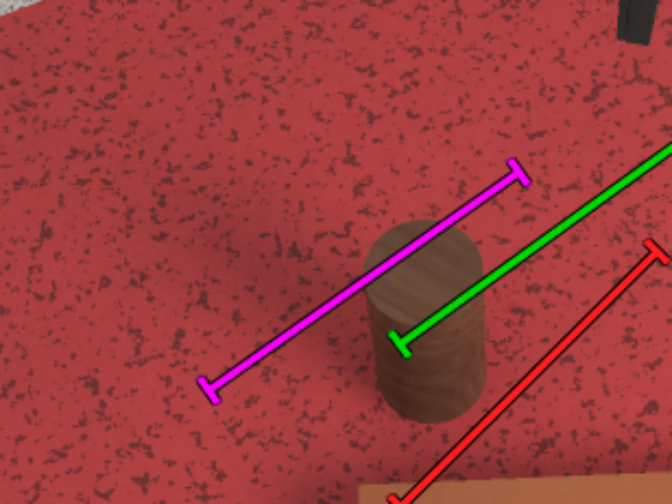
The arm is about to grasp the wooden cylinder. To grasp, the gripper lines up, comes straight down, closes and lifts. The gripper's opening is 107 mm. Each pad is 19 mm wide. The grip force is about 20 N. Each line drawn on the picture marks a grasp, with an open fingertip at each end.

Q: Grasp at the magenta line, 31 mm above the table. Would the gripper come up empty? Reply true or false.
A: true
